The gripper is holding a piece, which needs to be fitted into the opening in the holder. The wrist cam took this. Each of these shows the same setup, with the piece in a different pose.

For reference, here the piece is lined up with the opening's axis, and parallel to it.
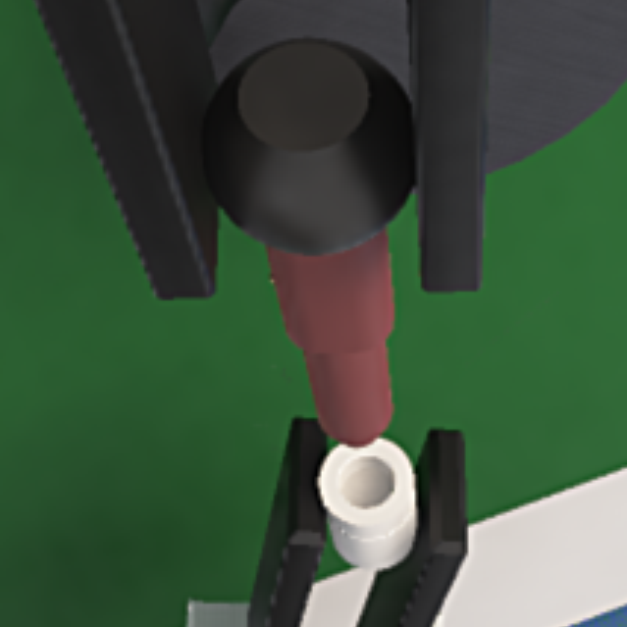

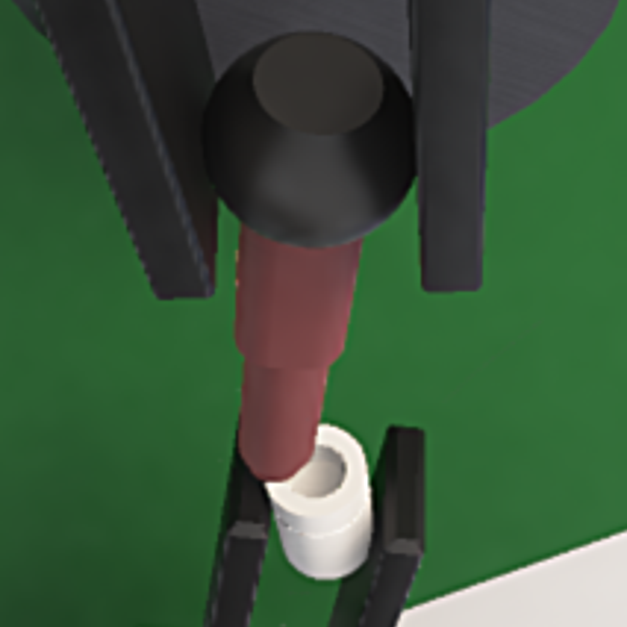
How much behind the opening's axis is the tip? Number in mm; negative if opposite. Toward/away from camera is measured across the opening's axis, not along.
-0.8
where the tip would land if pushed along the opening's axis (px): (280, 483)

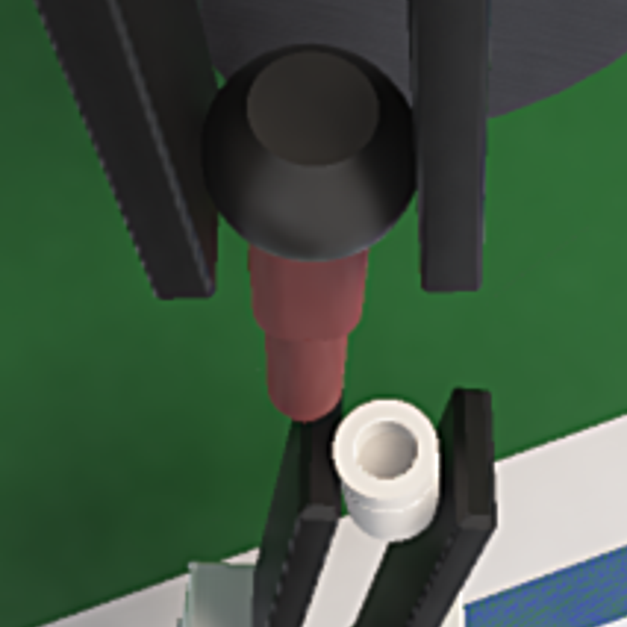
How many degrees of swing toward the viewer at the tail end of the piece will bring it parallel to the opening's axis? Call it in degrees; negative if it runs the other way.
-2
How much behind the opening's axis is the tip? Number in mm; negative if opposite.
+9.4
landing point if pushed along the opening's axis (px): (304, 398)

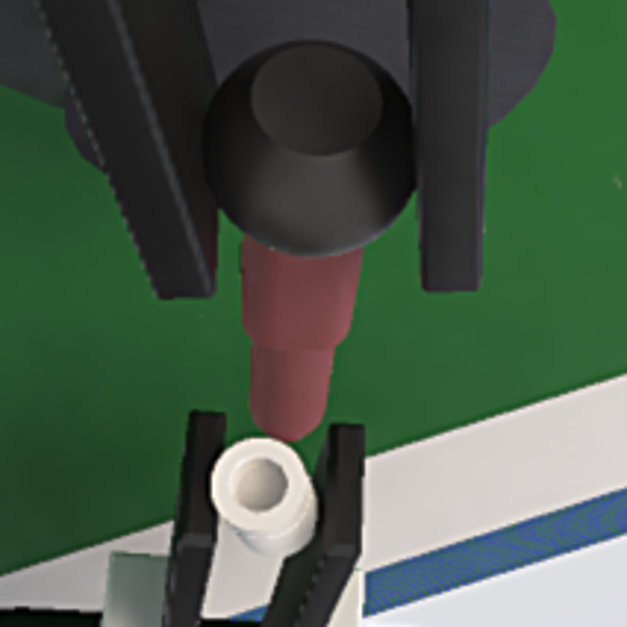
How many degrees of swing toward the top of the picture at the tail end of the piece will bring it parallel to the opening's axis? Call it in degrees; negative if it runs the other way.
-6
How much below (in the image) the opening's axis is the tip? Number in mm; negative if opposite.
-4.1
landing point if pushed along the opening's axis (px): (301, 456)

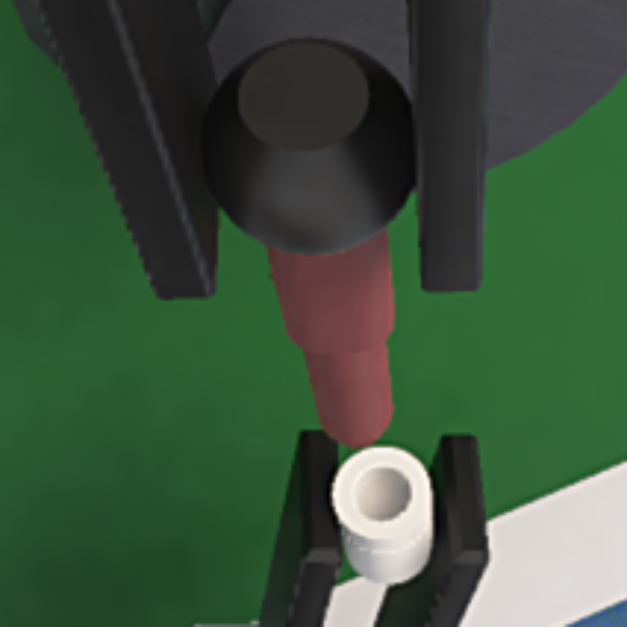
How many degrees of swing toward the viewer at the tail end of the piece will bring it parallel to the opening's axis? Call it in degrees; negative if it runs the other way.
0
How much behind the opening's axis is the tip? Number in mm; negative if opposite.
+4.7
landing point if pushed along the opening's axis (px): (363, 463)

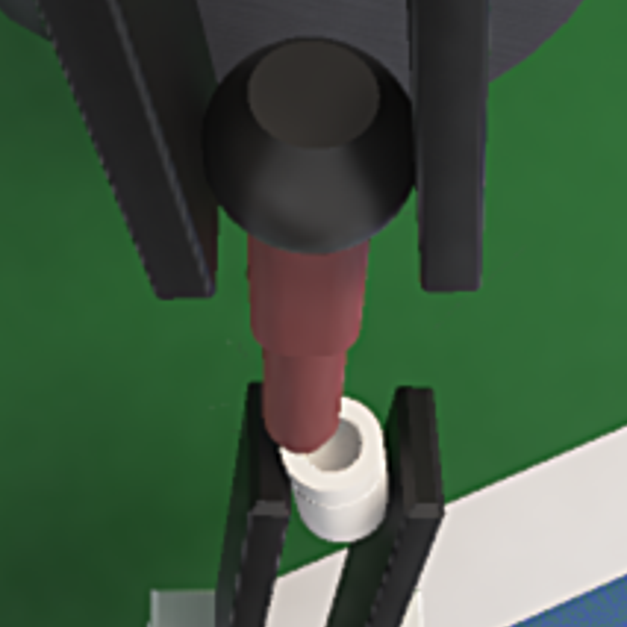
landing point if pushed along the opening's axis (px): (305, 446)

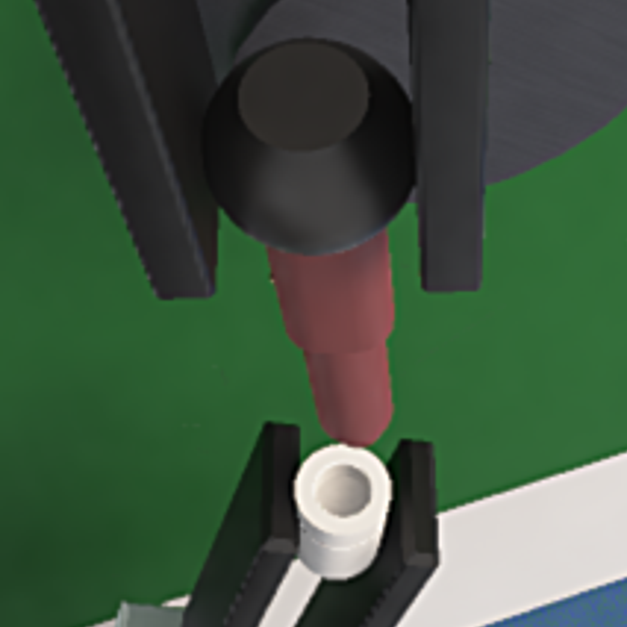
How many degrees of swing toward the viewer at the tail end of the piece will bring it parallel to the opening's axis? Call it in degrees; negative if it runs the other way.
-1
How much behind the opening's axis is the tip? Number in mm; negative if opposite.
+1.9
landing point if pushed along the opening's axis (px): (349, 477)

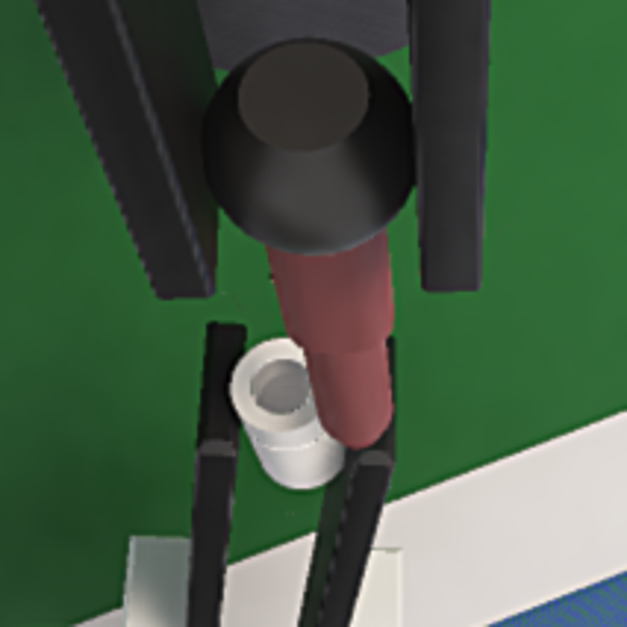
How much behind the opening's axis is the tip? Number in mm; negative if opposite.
-9.1
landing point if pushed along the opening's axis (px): (357, 425)
